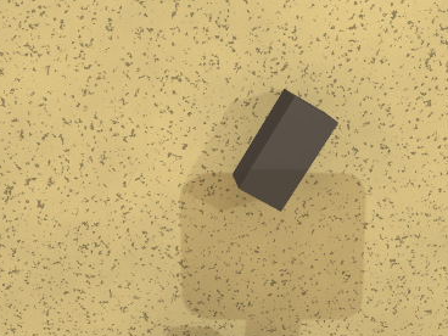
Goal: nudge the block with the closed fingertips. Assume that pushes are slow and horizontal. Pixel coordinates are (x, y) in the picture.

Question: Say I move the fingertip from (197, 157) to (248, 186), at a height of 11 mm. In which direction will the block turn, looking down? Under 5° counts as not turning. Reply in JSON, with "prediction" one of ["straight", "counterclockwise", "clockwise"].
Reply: {"prediction": "counterclockwise"}

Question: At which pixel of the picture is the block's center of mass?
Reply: (282, 149)
